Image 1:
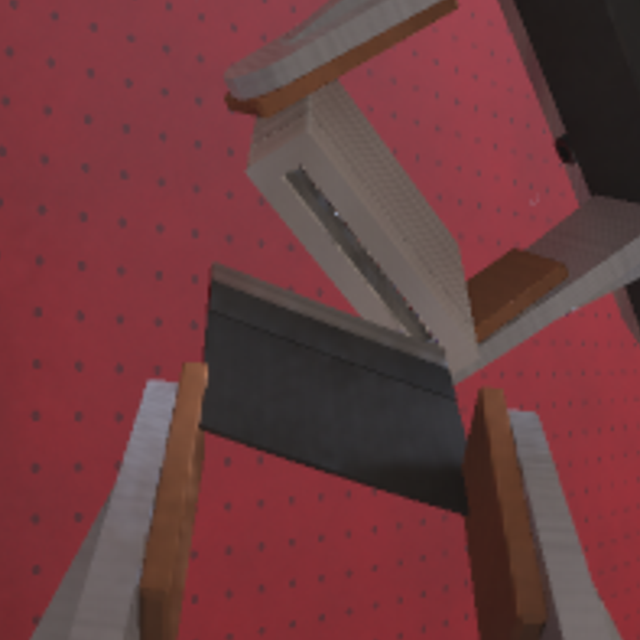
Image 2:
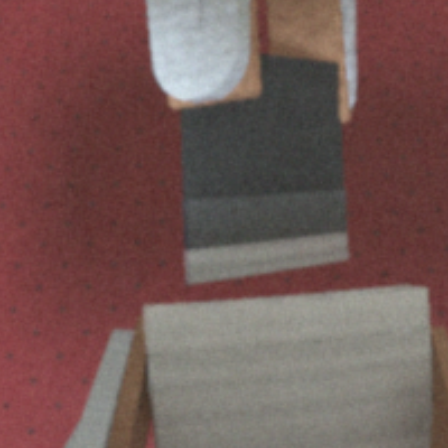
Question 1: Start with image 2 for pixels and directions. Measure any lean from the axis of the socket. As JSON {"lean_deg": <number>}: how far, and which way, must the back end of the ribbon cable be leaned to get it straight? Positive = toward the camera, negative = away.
{"lean_deg": -4.5}

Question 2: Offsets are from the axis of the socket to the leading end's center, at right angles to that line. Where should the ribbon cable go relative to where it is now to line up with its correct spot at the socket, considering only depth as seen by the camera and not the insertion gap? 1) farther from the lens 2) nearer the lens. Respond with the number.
2

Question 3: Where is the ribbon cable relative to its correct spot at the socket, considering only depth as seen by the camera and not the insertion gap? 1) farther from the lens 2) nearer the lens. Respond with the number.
1

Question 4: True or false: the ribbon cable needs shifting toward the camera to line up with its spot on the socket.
True

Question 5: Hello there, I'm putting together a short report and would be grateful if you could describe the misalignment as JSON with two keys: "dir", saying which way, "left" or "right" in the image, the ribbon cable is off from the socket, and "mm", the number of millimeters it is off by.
{"dir": "left", "mm": 1.2}

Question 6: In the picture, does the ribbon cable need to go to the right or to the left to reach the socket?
It needs to go to the right.

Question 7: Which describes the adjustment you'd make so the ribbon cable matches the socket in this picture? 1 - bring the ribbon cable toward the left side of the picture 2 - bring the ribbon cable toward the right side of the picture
2
